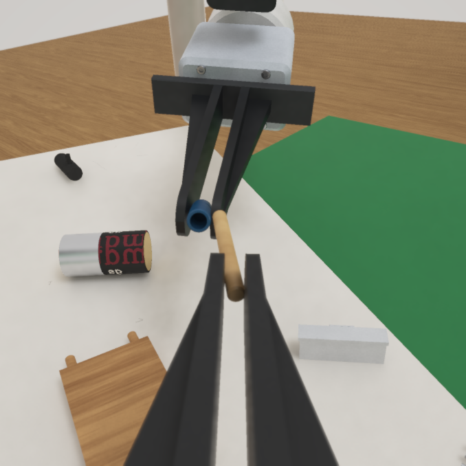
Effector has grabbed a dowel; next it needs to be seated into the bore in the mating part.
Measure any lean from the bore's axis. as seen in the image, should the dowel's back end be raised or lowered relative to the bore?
it should be raised.
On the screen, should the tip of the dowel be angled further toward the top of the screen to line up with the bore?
No
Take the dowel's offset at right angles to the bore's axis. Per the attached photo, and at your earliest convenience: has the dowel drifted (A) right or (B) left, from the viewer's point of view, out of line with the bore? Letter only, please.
A
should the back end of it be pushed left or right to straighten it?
left
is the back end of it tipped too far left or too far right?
right
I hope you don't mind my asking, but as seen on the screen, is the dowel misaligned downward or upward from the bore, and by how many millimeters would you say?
Upward, 3 mm
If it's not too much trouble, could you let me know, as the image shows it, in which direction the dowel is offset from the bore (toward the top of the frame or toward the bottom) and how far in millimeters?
Toward the top of the frame, 3 mm
